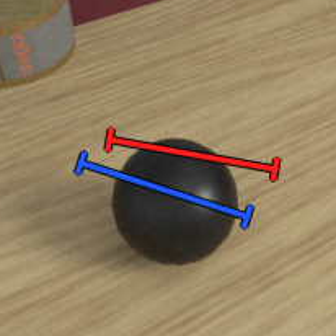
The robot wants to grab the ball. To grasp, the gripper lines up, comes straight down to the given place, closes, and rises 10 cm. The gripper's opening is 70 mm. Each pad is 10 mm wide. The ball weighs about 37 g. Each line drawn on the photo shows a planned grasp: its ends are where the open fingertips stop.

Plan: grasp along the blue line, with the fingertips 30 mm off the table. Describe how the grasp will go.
It's held firmly, and lifts cleanly.
